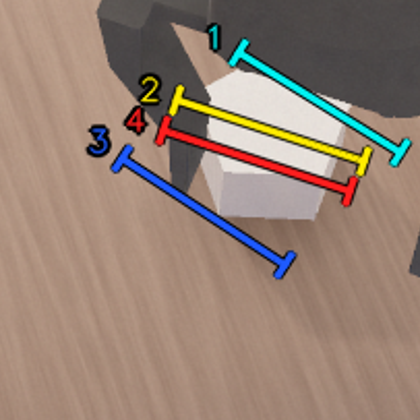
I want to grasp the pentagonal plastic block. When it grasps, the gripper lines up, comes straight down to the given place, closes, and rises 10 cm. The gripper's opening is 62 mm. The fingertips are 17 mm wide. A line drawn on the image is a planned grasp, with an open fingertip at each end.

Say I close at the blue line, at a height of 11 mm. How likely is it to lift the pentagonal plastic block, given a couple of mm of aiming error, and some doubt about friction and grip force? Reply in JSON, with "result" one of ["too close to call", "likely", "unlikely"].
{"result": "unlikely"}
